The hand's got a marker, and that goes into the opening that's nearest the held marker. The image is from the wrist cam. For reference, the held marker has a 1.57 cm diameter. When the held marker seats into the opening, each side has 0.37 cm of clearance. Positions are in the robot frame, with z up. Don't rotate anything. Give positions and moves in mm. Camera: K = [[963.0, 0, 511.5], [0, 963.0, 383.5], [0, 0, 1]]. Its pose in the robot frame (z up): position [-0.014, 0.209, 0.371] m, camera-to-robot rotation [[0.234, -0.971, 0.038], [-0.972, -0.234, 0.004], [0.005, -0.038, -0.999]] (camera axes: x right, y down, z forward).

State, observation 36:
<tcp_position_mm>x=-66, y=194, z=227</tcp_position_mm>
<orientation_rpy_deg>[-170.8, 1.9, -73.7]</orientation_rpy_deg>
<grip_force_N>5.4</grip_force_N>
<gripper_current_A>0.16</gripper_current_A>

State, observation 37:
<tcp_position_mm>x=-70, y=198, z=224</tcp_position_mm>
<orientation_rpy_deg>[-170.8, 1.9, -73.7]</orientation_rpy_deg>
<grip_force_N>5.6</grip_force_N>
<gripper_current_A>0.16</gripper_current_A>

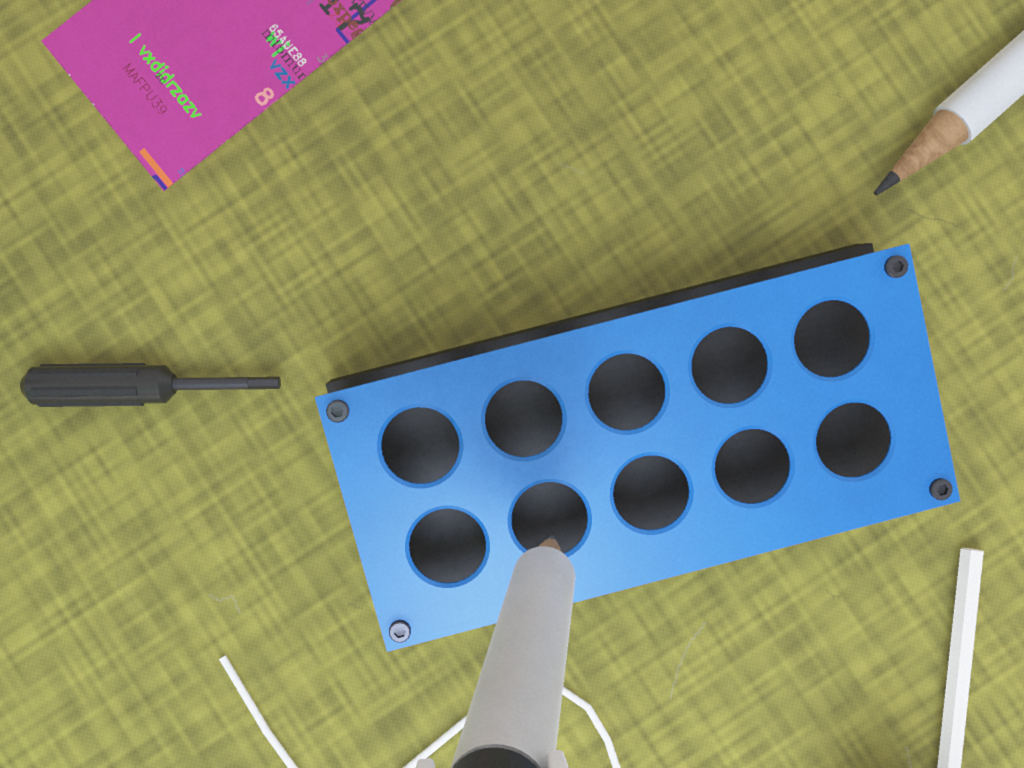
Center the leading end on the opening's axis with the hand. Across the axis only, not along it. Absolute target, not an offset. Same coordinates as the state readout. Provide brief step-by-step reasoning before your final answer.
Now at x=-70, y=198, z=224
Move by x=2, y=0, z=0
x: -70 + 2 = -68
y: 198 + 0 = 198
z: 224 + 0 = 224
Answer: x=-68, y=198, z=224
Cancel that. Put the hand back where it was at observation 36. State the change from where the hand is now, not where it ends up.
x=4, y=-4, z=3
